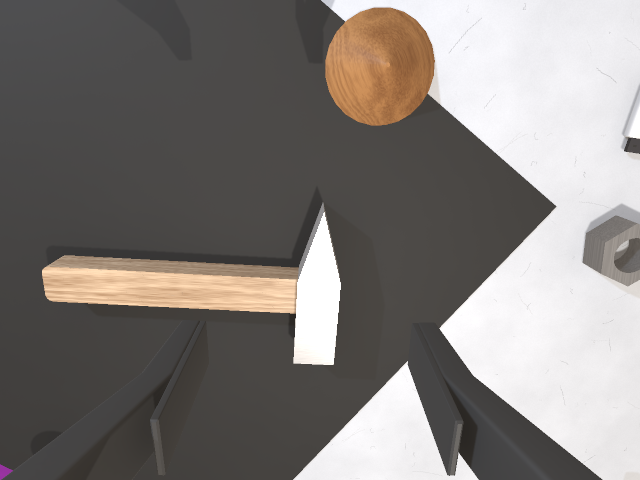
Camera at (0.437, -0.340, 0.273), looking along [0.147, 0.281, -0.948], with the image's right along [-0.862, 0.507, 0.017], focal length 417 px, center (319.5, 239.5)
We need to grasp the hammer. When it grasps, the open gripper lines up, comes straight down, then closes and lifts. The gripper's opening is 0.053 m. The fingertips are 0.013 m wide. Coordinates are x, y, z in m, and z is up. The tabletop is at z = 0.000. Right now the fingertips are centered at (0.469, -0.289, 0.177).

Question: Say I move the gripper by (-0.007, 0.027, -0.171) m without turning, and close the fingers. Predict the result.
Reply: It swings in the fingers, since they grip too far from its center of mass.
